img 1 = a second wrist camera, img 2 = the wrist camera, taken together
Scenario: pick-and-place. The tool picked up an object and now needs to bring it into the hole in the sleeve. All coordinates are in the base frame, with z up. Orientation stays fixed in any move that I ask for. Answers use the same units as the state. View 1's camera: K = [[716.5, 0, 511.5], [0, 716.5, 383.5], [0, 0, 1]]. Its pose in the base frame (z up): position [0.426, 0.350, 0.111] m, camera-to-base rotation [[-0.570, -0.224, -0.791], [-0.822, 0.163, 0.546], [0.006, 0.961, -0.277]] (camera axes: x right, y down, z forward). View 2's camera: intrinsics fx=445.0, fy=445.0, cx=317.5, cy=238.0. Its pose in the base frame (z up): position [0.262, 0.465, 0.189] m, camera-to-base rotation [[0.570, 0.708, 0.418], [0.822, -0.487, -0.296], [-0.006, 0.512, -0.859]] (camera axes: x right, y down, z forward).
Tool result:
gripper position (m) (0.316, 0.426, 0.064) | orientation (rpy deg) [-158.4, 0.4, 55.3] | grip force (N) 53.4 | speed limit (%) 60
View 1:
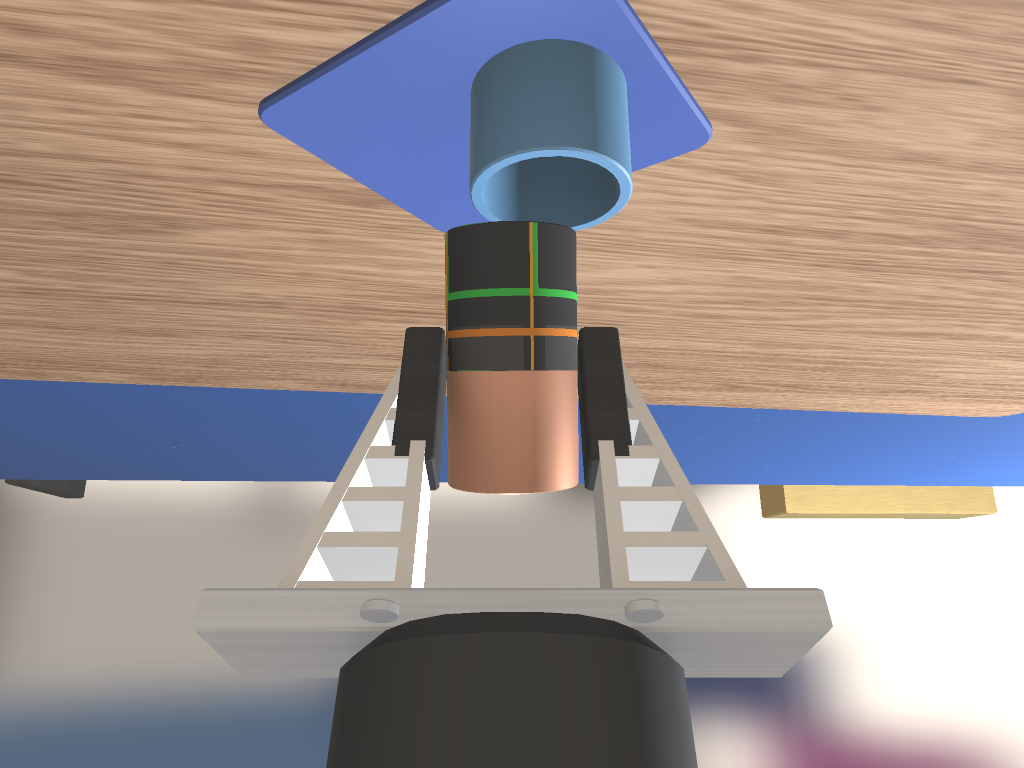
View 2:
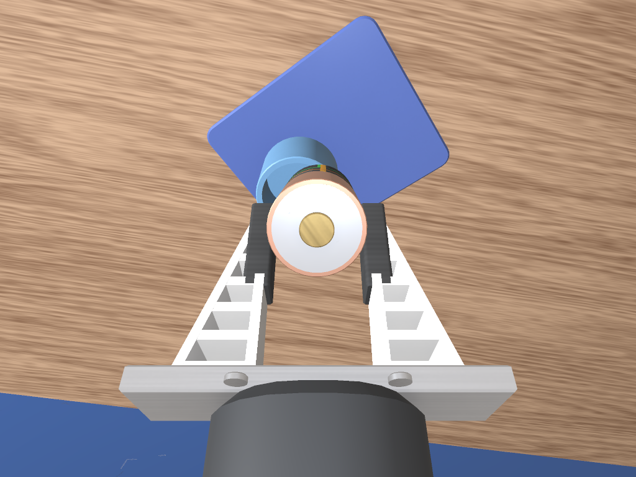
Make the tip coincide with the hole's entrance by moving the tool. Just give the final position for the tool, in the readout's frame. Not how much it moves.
(0.313, 0.418, 0.057)
